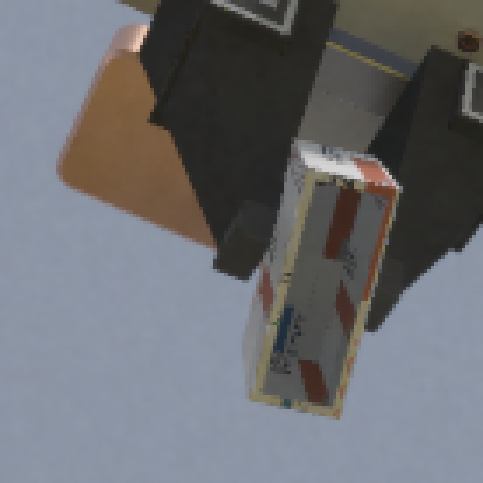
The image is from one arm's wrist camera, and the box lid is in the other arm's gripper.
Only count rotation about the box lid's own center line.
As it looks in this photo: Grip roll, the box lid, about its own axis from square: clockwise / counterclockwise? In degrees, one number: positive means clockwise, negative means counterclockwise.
-10
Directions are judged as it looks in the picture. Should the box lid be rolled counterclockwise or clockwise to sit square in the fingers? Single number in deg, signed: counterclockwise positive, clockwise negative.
-10
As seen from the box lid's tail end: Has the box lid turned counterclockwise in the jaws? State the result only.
No
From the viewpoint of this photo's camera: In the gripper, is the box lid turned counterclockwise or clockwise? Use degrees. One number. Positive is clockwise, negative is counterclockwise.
-10
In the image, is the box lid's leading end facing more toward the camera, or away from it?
Toward
